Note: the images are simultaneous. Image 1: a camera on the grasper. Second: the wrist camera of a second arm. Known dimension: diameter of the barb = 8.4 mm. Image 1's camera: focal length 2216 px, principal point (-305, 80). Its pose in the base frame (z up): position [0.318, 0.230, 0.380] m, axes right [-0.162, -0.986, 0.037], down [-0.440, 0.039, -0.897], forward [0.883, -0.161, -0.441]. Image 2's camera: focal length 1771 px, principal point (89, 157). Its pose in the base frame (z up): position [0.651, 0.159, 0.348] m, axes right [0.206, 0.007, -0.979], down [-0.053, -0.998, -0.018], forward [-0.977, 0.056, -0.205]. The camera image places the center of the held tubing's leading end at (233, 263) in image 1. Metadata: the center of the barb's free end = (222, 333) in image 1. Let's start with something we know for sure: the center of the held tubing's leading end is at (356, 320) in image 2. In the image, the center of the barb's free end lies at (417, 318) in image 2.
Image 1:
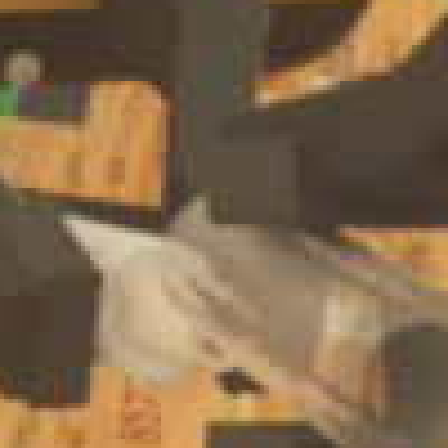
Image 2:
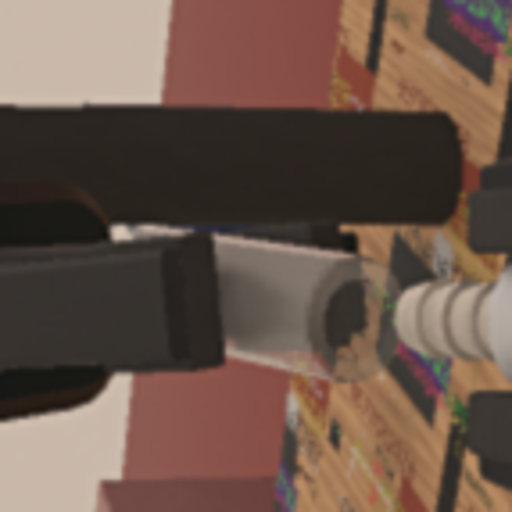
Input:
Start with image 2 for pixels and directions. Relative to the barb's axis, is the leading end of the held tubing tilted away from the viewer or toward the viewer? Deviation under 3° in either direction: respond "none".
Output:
toward
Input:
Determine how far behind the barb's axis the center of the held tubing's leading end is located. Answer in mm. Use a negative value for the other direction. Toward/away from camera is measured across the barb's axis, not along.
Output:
-7
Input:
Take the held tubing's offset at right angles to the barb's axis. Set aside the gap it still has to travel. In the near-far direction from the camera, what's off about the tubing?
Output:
It's too near the camera.
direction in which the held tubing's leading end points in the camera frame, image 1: [-0.08, -0.13, 0.99]
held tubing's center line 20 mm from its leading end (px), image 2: (244, 298)
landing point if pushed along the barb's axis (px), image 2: (373, 320)
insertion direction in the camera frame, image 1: [-0.16, -0.02, 0.99]
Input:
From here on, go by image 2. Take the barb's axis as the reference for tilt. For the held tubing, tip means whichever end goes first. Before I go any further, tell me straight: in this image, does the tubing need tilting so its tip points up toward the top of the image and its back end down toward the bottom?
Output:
Yes
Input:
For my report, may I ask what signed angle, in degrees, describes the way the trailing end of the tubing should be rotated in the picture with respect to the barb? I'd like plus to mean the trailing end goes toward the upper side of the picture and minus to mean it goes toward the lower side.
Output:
-5°
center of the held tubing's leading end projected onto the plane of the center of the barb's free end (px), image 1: (222, 260)
